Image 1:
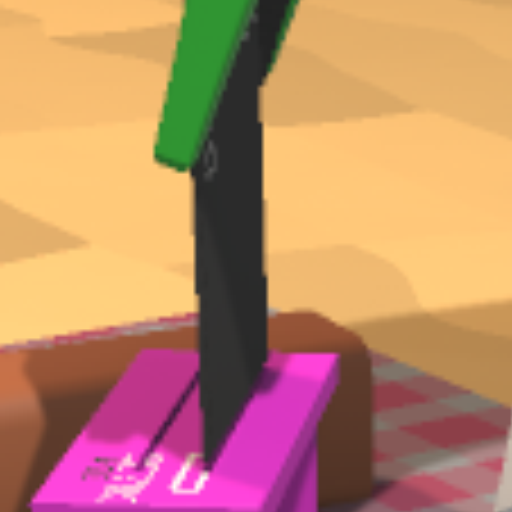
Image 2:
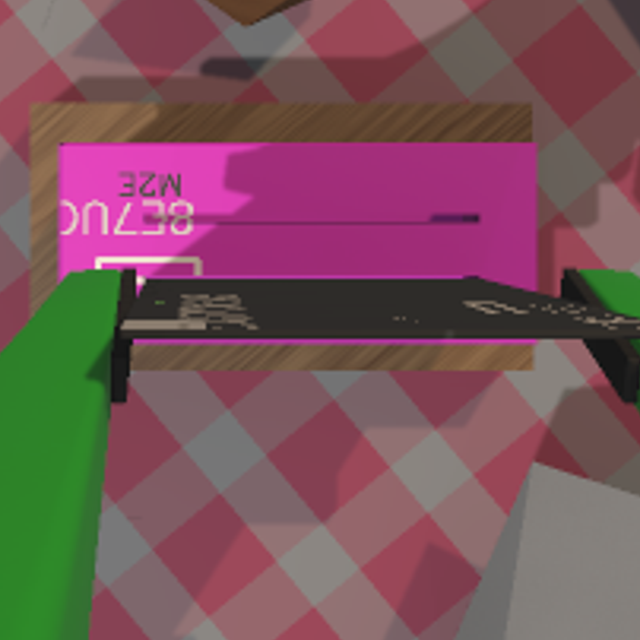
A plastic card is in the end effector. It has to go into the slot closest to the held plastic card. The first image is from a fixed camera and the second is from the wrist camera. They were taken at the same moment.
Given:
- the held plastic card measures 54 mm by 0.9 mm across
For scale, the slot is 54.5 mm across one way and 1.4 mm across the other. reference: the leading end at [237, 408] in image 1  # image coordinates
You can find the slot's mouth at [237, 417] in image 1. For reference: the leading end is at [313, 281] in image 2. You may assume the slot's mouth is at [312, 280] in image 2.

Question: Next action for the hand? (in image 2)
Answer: It's lined up and straight, so push it straight in.
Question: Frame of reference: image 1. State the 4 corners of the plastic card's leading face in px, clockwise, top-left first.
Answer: [261, 362], [267, 362], [210, 459], [204, 459]
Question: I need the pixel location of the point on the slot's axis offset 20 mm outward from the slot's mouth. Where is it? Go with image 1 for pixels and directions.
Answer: [233, 288]
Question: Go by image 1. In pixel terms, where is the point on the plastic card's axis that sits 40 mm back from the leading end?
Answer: [228, 144]
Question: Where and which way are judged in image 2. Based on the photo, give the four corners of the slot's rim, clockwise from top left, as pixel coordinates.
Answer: [150, 275], [475, 275], [475, 284], [150, 284]
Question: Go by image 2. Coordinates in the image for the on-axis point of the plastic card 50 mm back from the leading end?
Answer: [353, 305]
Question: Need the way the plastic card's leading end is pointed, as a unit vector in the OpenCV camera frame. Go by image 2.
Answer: [-0.01, 0.01, 1.00]
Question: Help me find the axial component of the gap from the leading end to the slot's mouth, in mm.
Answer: 1.4 mm
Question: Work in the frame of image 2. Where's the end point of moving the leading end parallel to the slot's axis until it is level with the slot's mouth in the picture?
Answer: [312, 280]
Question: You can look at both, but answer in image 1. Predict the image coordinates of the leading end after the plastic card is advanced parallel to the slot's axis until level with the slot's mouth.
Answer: [237, 417]
